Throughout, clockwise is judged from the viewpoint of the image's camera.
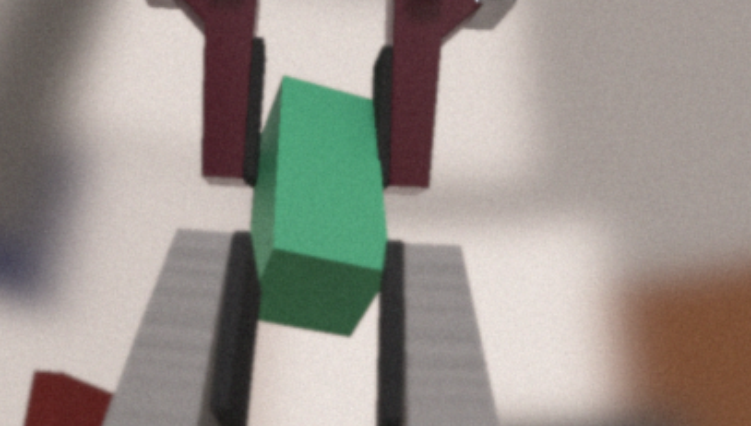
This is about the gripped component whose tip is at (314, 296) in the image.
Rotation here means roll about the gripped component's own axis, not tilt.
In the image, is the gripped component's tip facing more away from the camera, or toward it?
toward
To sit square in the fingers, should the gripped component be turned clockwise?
no
